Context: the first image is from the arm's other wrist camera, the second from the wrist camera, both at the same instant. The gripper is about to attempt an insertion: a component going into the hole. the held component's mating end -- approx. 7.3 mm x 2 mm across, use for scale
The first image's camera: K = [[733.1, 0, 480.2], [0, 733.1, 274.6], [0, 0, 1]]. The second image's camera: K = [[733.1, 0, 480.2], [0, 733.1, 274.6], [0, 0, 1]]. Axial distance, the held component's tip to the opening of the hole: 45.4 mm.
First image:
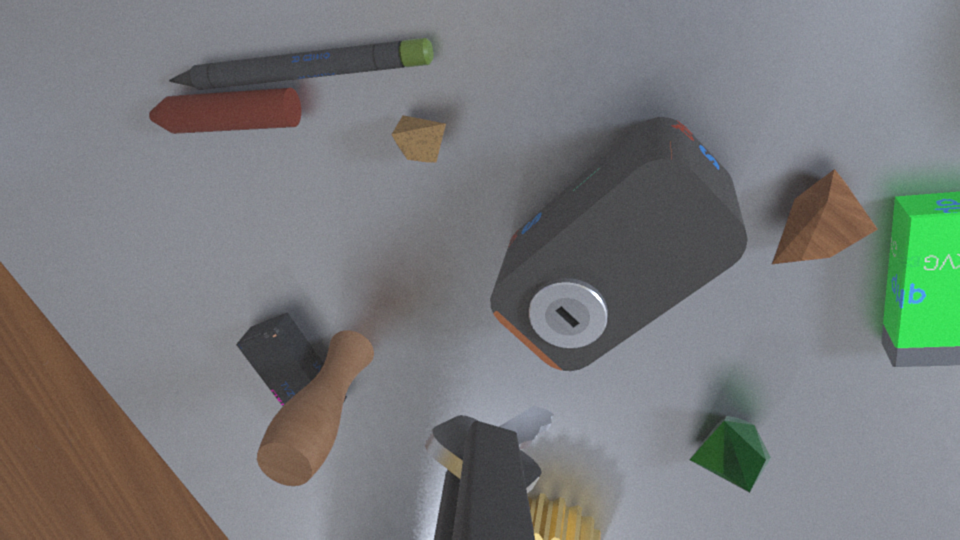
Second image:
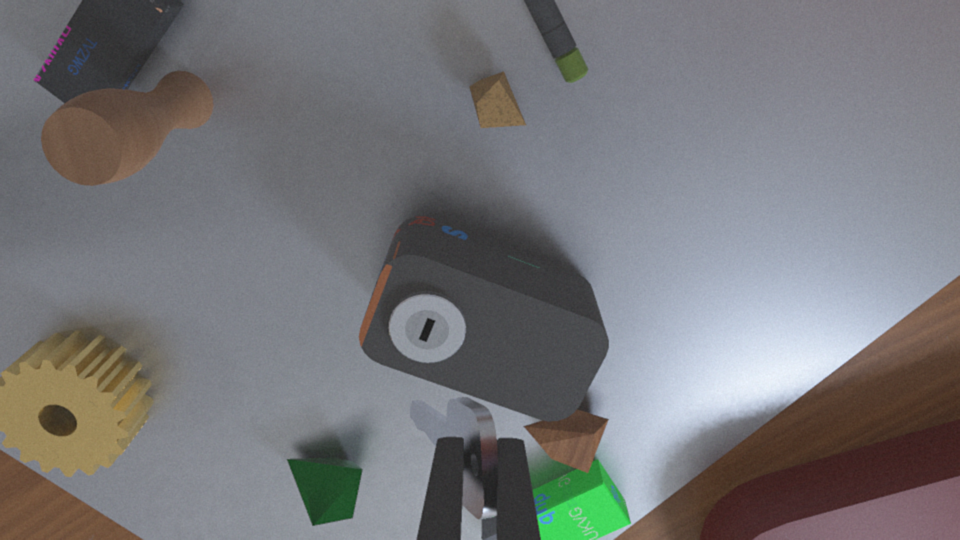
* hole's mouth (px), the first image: (567, 316)
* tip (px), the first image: (548, 415)
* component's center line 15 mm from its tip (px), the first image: (529, 427)
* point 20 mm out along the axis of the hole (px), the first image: (560, 356)
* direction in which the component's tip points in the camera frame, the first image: [0.37, -0.01, 0.93]
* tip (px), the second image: (414, 413)
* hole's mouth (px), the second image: (427, 329)
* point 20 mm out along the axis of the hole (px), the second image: (421, 363)
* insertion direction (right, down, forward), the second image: [0.01, -0.39, 0.92]
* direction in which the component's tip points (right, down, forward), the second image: [-0.34, -0.01, 0.94]
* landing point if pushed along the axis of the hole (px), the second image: (428, 327)
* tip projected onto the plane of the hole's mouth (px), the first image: (565, 314)
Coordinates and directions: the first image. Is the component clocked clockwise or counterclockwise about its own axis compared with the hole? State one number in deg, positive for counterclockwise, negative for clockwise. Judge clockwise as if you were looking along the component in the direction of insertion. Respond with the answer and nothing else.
21
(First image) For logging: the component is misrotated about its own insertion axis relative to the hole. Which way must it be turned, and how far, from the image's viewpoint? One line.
clockwise 21 degrees
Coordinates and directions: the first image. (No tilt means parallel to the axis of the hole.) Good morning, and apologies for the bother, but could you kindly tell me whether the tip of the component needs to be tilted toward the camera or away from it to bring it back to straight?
Toward
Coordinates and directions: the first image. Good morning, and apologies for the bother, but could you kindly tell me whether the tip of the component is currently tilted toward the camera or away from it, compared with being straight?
Away
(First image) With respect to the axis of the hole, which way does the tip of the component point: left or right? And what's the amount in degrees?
14° right
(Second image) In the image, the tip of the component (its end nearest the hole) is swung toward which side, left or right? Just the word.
left
